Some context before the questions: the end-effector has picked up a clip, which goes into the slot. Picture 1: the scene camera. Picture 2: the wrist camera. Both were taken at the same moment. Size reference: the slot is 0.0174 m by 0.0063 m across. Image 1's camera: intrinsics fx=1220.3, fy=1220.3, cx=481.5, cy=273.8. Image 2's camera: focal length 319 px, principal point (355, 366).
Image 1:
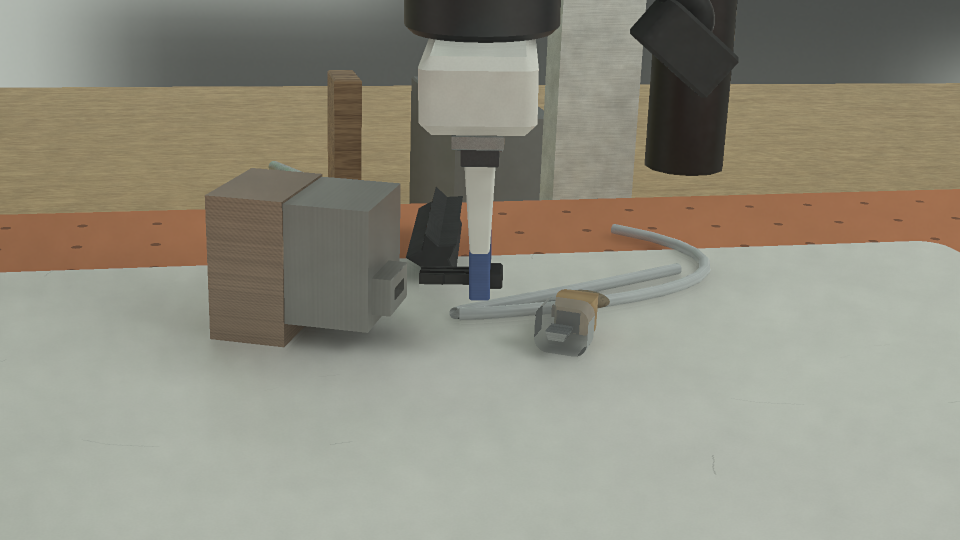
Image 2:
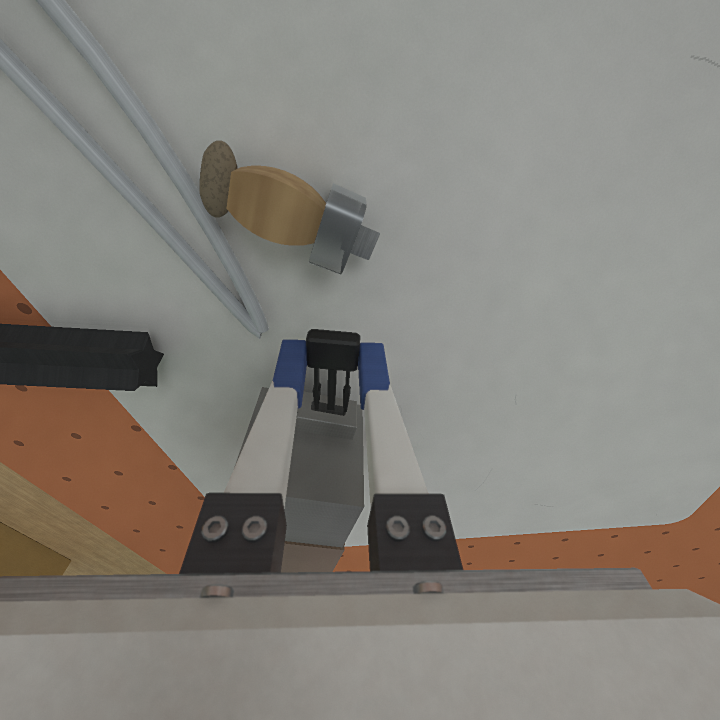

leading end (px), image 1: (419, 274)
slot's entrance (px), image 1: (399, 289)
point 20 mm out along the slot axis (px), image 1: (440, 293)
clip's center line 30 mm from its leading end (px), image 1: (483, 275)
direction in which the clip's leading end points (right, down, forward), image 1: [-1.00, -0.01, 0.02]
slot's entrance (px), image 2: (328, 408)
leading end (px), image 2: (331, 406)
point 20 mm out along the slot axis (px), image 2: (337, 378)
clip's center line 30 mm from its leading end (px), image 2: (333, 354)
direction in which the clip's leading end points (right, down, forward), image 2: [-0.07, 0.76, 0.65]
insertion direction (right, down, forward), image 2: [-0.25, 0.75, 0.61]
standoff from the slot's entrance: 9.9 mm
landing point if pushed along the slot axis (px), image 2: (327, 420)
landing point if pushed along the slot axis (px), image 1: (399, 272)
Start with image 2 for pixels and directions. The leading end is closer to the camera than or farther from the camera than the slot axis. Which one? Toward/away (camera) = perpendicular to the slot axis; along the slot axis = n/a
closer
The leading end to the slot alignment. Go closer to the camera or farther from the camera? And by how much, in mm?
farther, 8.0 mm
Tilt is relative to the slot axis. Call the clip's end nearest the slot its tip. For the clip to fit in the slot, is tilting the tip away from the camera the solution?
No
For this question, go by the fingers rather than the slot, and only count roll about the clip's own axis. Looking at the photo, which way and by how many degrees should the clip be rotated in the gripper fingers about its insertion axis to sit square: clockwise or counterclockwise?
counterclockwise, 5°
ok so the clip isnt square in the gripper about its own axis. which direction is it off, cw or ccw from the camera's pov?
cw
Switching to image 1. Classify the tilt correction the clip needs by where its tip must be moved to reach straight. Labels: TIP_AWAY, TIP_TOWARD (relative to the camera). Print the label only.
TIP_AWAY
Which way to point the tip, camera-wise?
Away from the camera.
